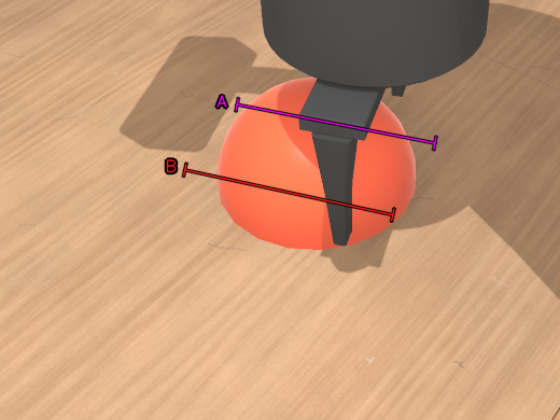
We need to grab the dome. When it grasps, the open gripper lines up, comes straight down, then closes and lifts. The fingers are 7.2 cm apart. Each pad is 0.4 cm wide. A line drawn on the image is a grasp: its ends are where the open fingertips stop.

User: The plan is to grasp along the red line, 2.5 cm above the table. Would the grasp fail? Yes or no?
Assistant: Yes
